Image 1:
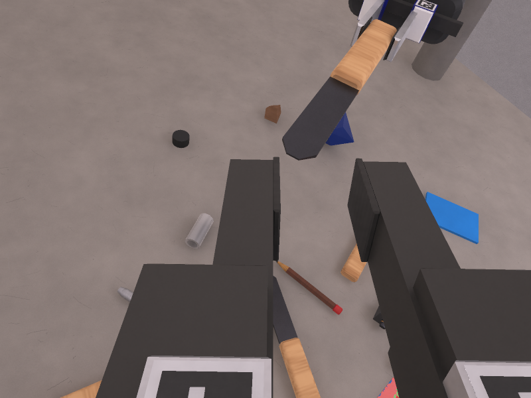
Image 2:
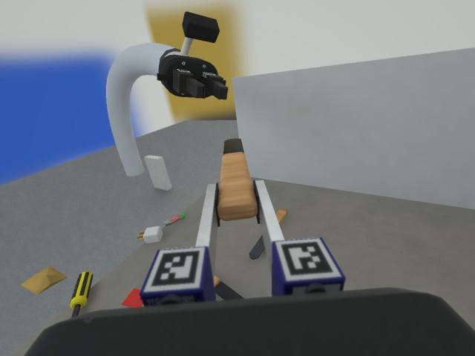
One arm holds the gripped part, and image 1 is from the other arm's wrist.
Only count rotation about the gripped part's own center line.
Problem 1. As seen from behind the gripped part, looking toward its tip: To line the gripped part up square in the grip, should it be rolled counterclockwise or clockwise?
clockwise
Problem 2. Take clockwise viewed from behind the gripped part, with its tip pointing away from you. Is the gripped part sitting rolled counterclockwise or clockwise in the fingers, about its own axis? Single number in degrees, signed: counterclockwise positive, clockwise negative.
3
